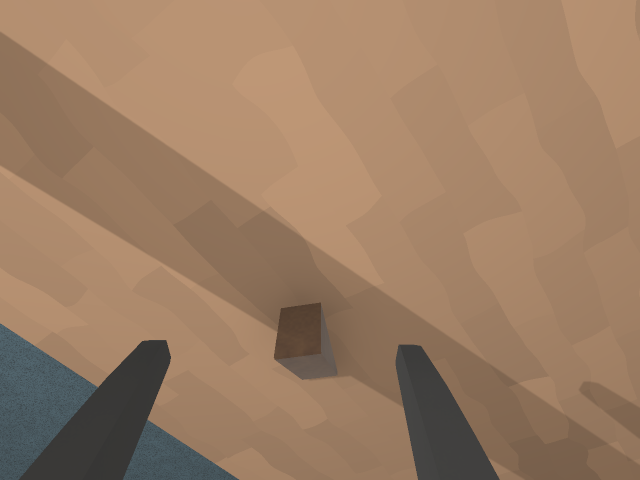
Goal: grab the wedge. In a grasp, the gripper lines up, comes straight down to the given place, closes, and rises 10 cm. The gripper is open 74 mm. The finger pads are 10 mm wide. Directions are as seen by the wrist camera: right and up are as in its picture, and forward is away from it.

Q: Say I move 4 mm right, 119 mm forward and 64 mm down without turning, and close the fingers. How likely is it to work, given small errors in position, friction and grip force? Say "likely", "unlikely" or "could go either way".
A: unlikely

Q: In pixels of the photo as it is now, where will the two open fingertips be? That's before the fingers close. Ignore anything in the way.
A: (251, 390) and (363, 392)
